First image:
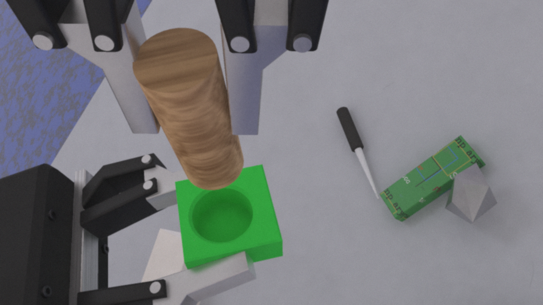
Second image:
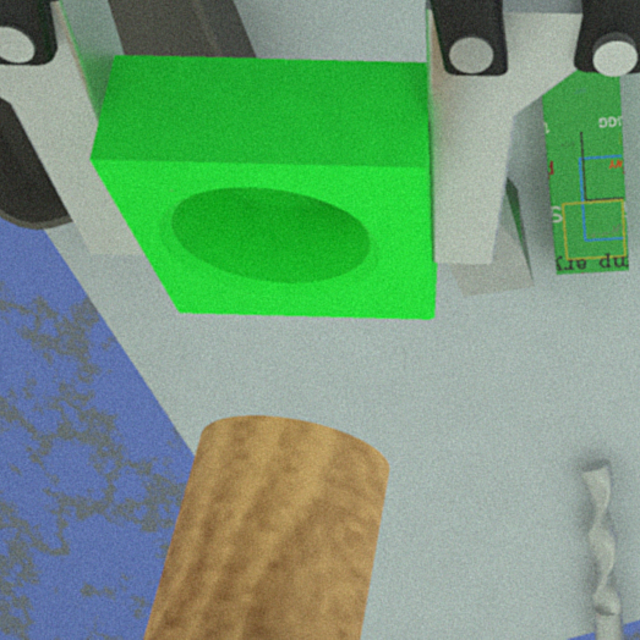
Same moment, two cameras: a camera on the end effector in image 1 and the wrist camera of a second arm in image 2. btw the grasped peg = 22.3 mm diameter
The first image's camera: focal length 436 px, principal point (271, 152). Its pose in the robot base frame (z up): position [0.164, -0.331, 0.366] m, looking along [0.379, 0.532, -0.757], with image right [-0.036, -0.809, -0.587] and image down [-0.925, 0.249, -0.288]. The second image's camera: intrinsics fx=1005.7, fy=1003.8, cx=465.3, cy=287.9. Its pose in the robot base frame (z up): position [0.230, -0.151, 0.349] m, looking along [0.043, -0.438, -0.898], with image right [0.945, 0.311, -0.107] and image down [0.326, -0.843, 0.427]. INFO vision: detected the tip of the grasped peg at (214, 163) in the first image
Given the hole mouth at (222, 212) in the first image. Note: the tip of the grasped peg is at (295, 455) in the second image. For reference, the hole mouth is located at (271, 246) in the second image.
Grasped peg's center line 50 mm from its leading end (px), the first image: (181, 75)
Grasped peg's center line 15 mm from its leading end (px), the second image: (267, 583)
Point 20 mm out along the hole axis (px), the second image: (251, 391)
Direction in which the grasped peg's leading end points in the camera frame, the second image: [0.12, -0.85, 0.51]
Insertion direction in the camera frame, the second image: [0.03, -0.89, 0.46]
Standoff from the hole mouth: 27.5 mm
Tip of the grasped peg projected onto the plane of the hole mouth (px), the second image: (318, 251)
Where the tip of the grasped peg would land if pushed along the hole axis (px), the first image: (222, 200)

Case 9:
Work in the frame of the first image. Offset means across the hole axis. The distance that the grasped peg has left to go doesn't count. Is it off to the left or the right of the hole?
right

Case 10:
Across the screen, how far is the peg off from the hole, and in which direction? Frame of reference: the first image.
1.3 mm to the right

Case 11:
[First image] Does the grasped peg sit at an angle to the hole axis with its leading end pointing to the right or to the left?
Right

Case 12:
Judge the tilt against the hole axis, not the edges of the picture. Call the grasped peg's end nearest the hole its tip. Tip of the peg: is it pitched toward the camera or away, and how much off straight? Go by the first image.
Away, 5.3°

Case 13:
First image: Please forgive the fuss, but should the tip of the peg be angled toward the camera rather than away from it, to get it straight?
Yes

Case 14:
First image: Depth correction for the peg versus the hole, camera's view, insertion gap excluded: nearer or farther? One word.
nearer

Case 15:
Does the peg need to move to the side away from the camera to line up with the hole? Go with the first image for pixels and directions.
No

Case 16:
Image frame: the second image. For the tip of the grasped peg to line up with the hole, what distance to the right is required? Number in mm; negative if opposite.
-6.1

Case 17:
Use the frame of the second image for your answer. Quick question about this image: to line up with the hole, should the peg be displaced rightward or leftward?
It should be displaced leftward.
